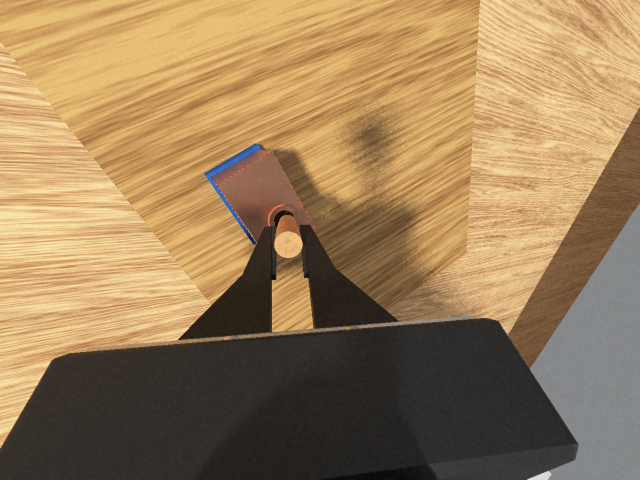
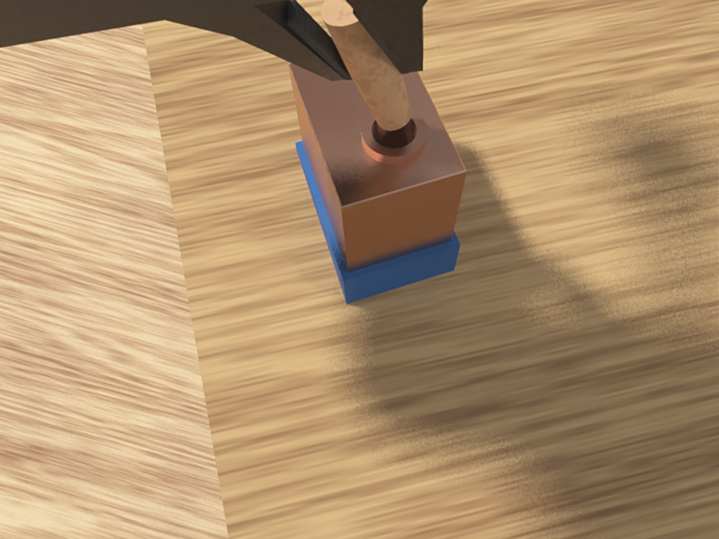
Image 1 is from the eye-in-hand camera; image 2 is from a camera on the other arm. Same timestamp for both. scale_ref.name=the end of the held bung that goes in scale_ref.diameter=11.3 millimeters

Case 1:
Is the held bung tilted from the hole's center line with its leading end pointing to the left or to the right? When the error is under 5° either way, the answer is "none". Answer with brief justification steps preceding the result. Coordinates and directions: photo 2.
Leading end at (394, 115)
30 mm back along its center line: (355, 22)
If it were straight, that would be at (397, 19)
The difference has a component of 41.7 px to the left
At about 4.87 px/mm, that's 41.7 / 4.87 = 8.6 mm
Its rear end leans asin(8.6 / 30) = 17° that way, so its leading end points to the right
Final answer: right
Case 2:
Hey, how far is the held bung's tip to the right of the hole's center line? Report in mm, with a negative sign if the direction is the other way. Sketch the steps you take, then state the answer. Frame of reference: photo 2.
Leading end at (394, 115), hole at (394, 129)
Gap along the axis ≈ 5.5 mm
Pushed straight in, it lands at (393, 129)
Its miss has a component of 0.1 px to the left
Scale that way ≈ 3.91 px/mm
Offset = 0.1 / 3.91 = 0.0 mm
Final answer: 0.0
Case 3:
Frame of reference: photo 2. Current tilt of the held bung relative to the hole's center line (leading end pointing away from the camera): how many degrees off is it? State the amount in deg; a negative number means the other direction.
-1
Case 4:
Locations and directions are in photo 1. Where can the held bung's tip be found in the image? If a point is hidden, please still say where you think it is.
(287, 222)
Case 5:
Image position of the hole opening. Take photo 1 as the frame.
(284, 220)
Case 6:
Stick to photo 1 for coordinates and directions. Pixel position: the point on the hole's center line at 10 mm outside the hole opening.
(289, 224)
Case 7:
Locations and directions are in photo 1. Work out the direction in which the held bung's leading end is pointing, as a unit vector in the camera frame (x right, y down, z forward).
[-0.12, -0.33, 0.94]
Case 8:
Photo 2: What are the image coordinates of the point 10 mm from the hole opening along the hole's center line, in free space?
(394, 103)
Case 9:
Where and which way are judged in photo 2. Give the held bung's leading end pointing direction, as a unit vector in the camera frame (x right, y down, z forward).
[0.31, 0.44, 0.84]
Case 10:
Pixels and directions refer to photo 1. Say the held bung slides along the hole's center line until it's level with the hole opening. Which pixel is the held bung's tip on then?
(284, 220)
